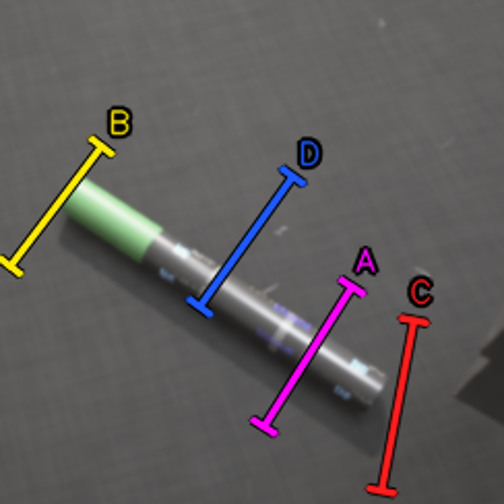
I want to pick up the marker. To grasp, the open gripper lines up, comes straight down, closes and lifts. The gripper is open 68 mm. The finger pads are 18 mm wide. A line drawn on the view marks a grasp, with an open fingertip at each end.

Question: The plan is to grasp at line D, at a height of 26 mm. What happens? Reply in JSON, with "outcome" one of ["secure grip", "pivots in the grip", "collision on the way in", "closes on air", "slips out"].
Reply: {"outcome": "closes on air"}
